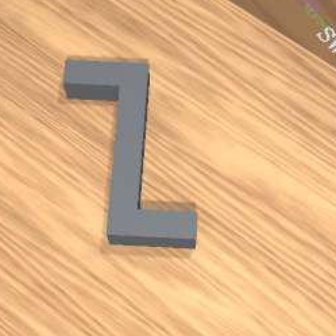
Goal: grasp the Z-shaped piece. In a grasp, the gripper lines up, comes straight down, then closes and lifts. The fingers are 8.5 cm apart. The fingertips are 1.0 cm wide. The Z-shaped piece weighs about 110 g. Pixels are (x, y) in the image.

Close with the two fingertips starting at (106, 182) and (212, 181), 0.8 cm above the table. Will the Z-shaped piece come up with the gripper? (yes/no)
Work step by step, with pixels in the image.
Way in: clear.
The fingers overlap it by 1.5 cm from their tips.
Width at the pads: 2.2 cm
Once gripped, the pads press on it about 5° from head-on.
Weight: about 110 g
Center of mass: (129, 152), 2.5 cm horizontally from the middle of where it's gripped
The pads can hold that.
Answer: yes
